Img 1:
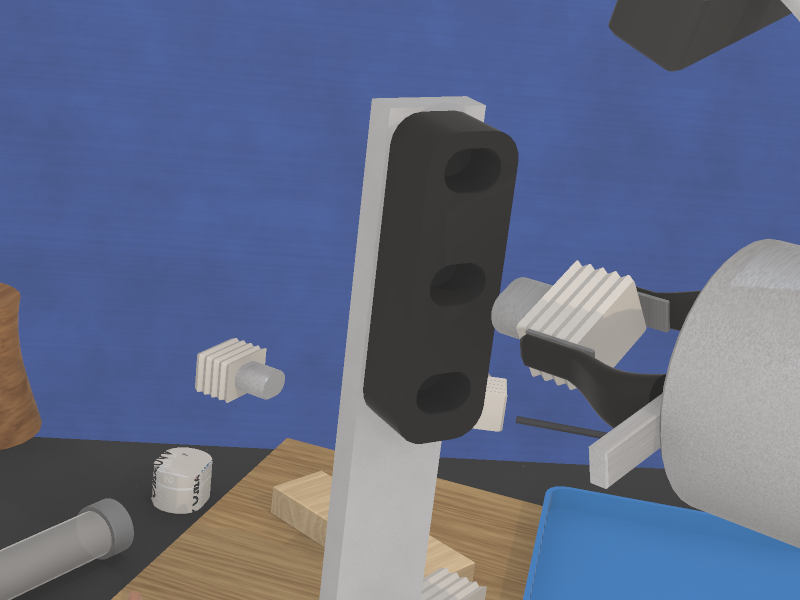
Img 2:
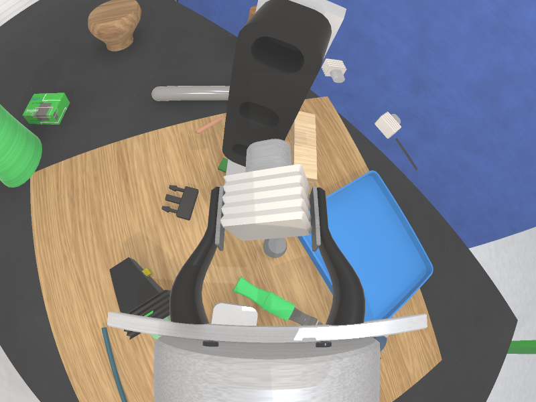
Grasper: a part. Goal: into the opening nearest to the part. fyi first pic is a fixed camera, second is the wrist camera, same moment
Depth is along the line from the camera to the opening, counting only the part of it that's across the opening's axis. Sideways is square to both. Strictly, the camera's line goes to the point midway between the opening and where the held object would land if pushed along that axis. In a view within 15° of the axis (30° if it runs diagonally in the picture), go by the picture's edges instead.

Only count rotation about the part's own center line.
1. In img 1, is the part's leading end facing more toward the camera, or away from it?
Away
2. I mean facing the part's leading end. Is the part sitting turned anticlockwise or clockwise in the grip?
Clockwise
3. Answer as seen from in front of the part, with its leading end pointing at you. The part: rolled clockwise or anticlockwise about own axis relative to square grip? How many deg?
17 deg clockwise
